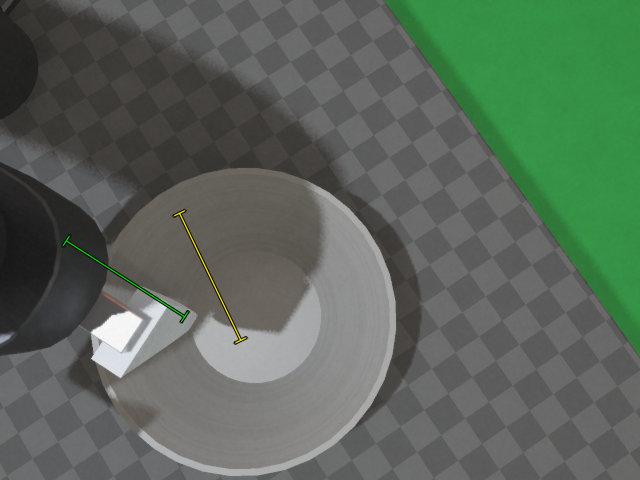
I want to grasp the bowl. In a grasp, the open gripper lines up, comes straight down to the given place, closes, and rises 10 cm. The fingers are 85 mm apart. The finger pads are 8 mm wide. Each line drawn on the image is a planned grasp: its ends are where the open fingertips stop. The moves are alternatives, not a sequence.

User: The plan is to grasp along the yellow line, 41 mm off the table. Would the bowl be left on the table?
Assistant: Yes.

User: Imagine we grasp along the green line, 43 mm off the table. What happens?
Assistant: It swings in the fingers, since they grip too far from its center of mass.
